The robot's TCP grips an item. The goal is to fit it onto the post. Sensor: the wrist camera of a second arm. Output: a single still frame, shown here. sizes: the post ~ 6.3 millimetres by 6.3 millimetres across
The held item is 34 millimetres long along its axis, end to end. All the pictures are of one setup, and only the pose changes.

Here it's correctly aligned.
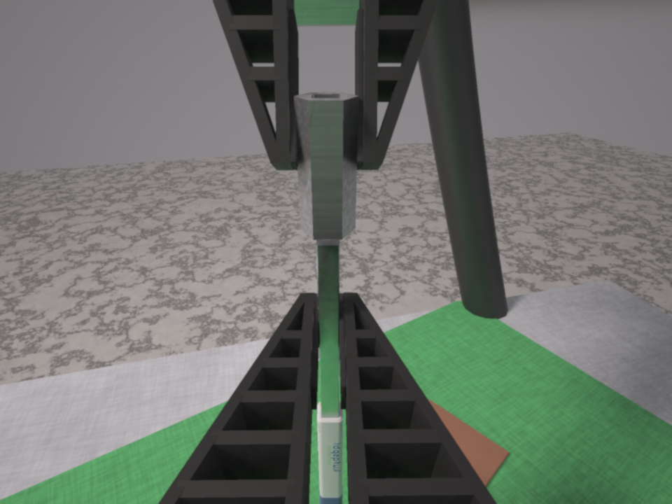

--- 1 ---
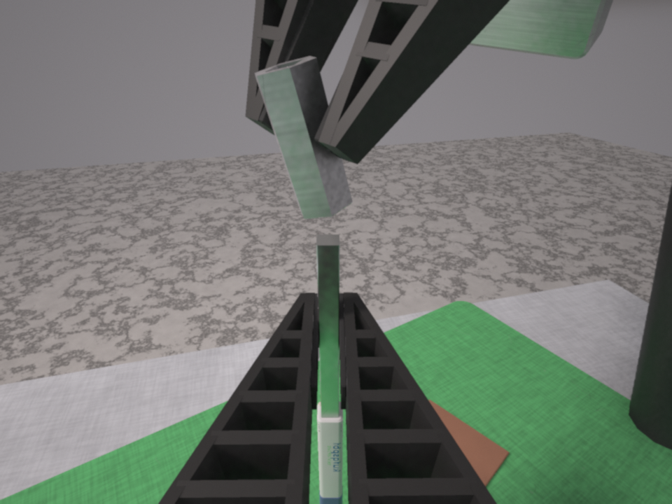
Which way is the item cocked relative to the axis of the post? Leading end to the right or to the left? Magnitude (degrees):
14° right
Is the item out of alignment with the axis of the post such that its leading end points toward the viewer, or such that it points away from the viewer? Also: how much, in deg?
3° away
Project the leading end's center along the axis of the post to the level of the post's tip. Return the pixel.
[326, 242]
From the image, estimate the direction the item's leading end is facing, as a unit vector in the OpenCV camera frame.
[0.24, 0.82, 0.52]
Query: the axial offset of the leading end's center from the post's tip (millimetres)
10.7

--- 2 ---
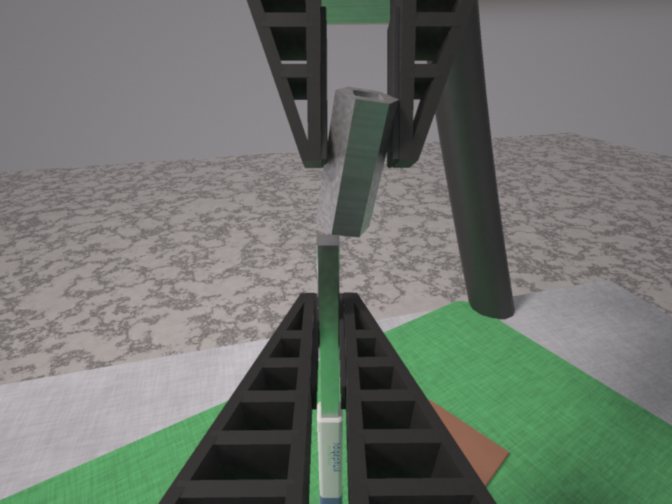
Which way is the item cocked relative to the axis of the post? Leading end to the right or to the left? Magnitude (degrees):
9° left
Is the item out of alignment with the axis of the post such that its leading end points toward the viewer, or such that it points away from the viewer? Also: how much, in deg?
3° away
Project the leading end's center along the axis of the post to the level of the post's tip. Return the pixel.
[342, 237]
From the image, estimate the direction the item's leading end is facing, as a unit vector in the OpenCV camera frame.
[-0.16, 0.83, 0.53]
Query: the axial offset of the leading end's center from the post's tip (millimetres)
4.0

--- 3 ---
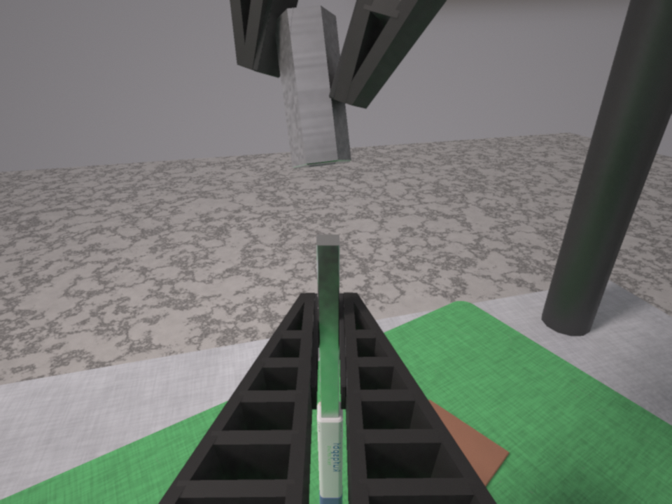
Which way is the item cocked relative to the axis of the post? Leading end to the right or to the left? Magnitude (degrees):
6° right
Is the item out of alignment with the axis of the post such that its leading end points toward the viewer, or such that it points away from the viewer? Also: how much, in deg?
20° toward
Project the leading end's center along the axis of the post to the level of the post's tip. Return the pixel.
[323, 238]
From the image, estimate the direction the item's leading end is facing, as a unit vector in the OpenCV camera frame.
[0.11, 0.98, 0.16]
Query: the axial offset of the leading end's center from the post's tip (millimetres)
20.7

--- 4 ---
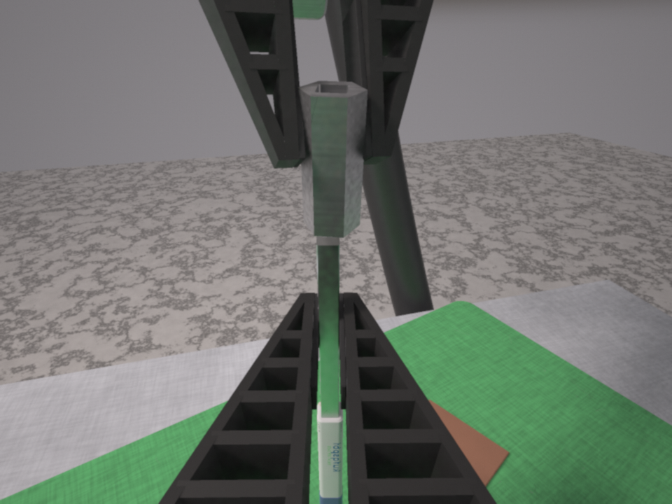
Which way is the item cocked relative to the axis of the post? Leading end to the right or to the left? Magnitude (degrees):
1° left
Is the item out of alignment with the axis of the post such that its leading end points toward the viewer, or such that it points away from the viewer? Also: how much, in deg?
7° away
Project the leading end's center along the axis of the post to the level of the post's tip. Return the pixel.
[331, 243]
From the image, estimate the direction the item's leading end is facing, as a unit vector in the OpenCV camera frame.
[-0.01, 0.81, 0.59]
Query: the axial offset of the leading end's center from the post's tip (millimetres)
5.7

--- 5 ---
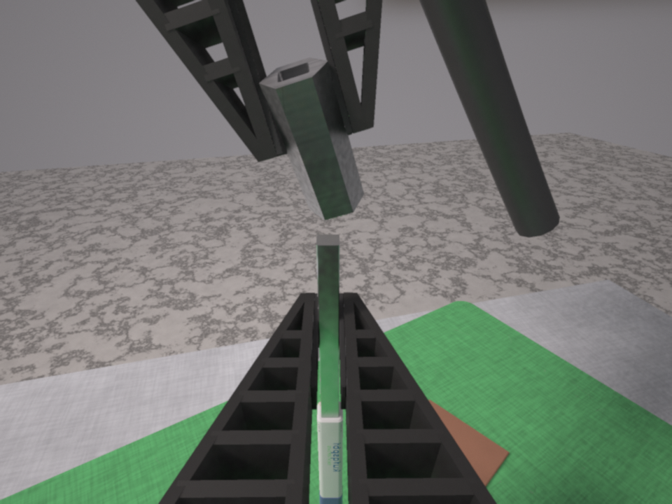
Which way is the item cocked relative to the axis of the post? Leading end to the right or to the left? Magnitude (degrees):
16° right
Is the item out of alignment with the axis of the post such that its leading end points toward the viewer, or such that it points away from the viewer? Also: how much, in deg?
13° away
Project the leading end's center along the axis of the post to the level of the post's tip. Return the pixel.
[336, 239]
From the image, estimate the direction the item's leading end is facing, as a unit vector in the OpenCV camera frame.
[0.27, 0.71, 0.66]
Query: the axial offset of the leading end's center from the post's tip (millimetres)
10.9

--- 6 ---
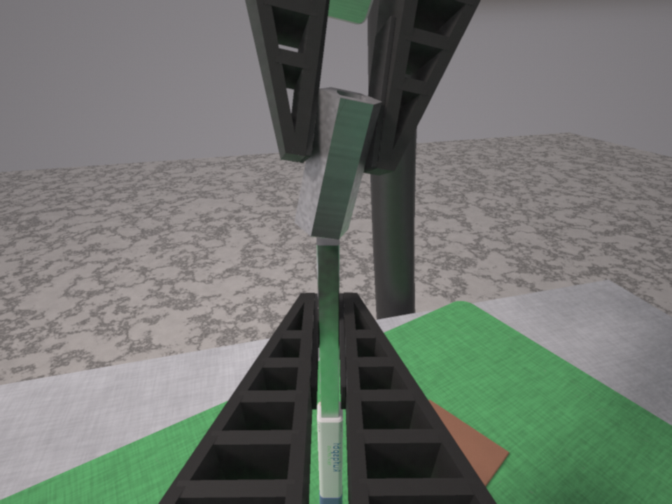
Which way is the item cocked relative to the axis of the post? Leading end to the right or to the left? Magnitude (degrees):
12° left
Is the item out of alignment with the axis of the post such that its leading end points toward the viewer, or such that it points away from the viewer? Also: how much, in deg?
1° away
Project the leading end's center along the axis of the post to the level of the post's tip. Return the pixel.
[321, 240]
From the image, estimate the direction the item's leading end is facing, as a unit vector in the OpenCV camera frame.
[-0.22, 0.85, 0.49]
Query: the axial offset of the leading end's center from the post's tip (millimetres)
4.2

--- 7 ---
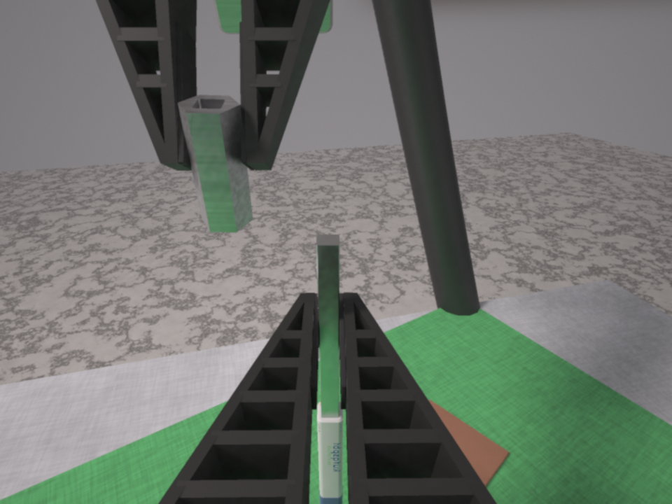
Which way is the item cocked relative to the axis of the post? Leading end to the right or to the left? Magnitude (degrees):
1° left
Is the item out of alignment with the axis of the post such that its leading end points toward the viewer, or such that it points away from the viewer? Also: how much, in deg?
10° away
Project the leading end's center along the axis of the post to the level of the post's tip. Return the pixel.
[228, 224]
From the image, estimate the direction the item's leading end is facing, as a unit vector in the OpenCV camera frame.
[-0.04, 0.78, 0.63]
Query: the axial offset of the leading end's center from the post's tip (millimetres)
1.3
